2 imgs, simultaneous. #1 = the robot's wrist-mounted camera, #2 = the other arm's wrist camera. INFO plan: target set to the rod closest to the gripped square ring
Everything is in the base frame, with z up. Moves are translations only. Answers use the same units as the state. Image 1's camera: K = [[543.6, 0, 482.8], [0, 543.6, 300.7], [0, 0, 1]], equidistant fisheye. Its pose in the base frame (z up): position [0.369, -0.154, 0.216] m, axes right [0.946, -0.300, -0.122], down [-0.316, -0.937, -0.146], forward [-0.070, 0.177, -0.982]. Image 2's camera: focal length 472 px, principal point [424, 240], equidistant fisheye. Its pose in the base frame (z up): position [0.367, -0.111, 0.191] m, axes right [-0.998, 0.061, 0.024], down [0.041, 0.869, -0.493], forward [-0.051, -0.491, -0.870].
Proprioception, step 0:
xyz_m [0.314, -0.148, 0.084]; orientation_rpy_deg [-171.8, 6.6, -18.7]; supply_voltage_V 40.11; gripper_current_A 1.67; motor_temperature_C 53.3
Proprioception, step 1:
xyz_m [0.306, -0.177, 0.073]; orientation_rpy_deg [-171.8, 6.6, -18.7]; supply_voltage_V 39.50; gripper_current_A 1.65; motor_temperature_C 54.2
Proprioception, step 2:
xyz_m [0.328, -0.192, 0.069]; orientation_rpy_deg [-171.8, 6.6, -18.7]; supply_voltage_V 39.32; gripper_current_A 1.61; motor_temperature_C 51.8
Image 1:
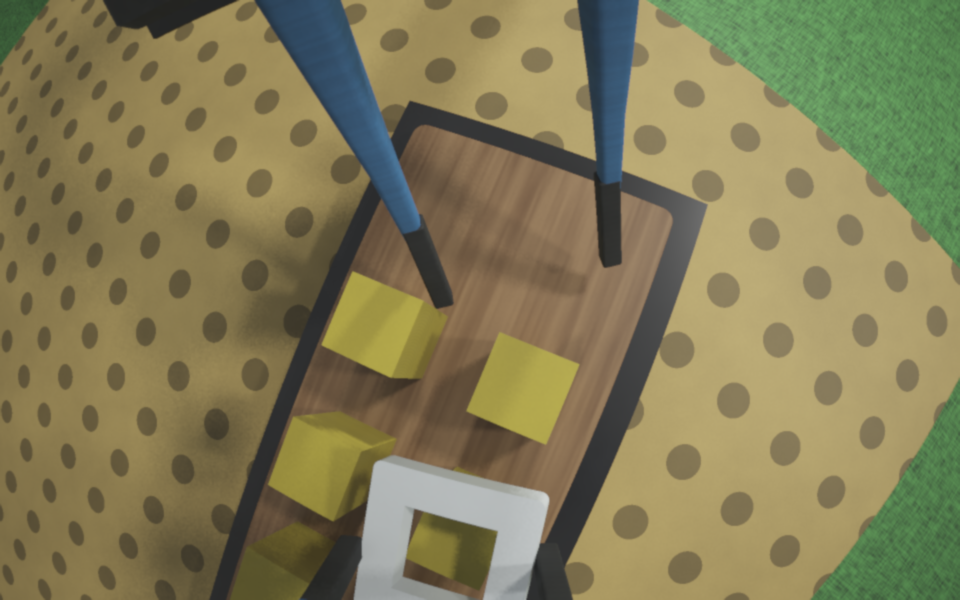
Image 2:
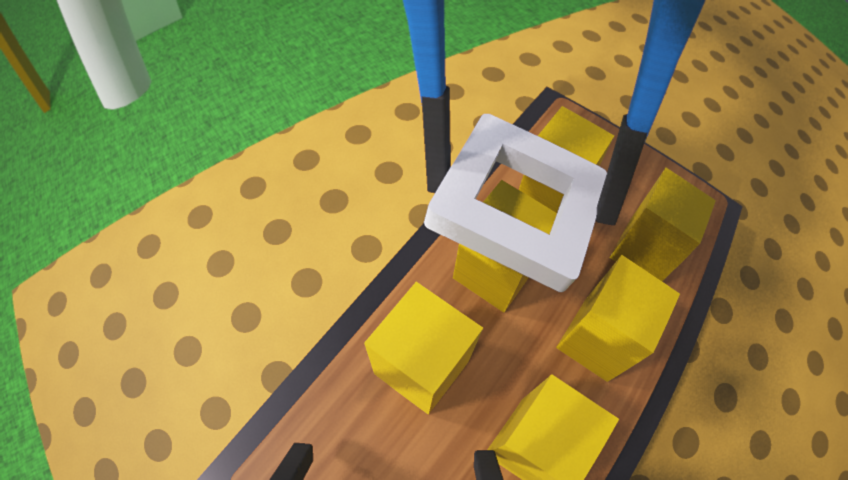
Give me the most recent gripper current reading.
1.61 A
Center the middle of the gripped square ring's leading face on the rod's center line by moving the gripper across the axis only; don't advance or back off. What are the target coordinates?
[0.328, -0.192, 0.069]
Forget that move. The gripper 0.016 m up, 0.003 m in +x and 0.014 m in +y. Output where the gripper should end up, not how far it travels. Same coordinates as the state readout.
[0.331, -0.178, 0.085]
